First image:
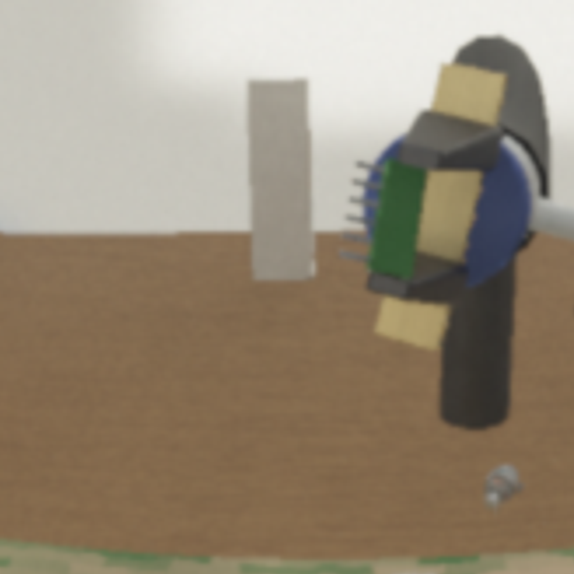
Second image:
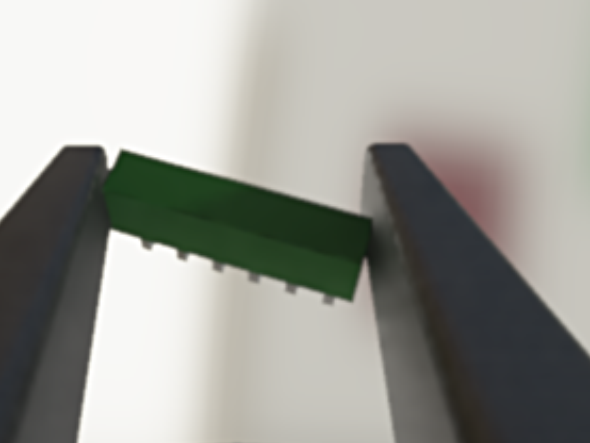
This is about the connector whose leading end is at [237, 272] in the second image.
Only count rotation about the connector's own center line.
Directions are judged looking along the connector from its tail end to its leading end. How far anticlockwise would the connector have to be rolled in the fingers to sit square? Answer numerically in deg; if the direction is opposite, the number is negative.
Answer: +18

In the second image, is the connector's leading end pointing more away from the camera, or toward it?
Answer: Away

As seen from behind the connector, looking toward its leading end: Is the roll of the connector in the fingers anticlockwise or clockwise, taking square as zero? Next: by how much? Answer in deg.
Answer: 18° clockwise

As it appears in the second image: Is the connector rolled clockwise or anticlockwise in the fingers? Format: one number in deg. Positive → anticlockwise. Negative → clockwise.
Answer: -18
